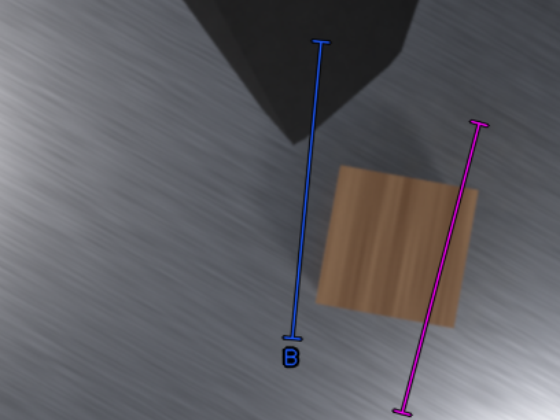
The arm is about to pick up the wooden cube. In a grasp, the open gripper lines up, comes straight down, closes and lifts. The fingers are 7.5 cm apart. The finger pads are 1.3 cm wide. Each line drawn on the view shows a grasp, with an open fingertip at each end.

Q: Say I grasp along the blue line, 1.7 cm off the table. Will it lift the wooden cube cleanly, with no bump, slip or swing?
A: No
